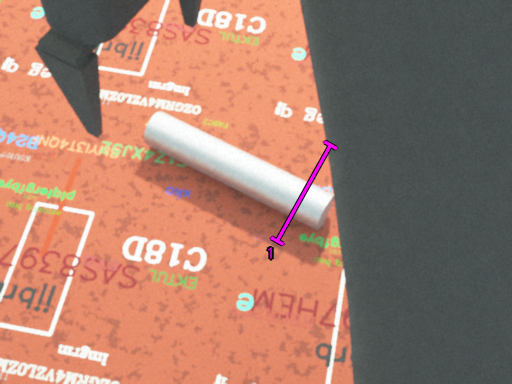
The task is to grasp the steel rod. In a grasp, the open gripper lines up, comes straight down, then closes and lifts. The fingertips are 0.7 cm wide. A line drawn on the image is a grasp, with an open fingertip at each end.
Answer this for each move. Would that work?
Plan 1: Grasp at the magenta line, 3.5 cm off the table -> No
